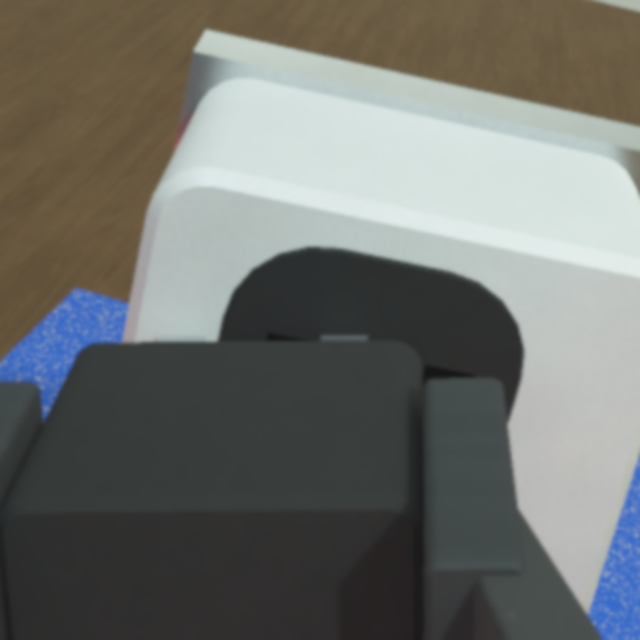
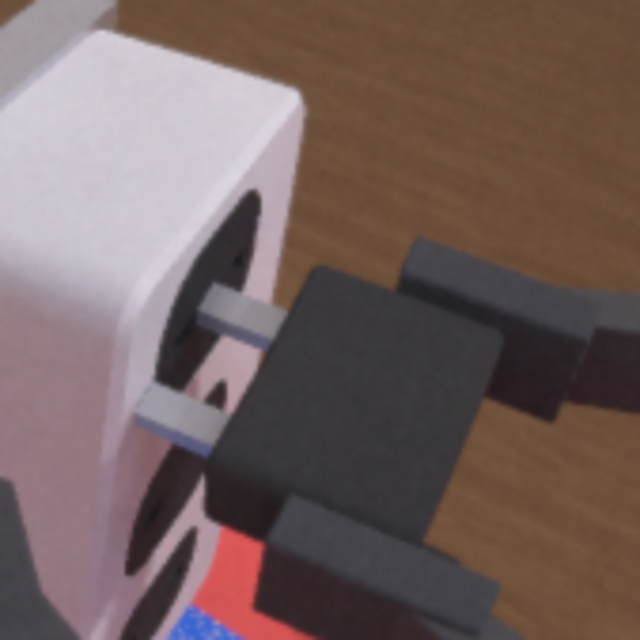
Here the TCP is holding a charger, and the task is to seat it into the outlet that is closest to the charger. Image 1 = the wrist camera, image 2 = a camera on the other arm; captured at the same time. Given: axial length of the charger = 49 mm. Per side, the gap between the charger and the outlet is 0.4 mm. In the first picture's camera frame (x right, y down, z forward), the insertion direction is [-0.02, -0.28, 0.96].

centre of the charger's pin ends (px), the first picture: (264, 347)
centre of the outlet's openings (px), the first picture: (368, 369)
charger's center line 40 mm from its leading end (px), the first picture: (224, 531)
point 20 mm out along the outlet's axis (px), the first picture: (362, 451)
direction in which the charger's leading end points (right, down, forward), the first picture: [-0.03, -0.28, 0.96]
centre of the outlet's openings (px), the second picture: (209, 301)
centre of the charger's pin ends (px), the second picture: (173, 351)
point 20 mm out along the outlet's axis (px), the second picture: (317, 343)
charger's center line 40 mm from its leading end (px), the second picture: (402, 444)
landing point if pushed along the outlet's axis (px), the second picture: (172, 351)
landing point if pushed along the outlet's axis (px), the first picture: (264, 346)
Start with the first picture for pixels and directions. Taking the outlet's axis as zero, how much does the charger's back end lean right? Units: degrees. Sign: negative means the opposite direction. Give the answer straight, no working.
0
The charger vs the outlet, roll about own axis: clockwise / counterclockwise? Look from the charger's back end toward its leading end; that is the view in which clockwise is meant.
counterclockwise
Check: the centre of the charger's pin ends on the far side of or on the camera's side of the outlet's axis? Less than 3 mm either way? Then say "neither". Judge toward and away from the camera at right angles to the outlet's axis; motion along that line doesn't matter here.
neither
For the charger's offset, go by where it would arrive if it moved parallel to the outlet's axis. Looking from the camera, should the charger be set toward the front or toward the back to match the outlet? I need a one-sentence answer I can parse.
It should be set toward the back.
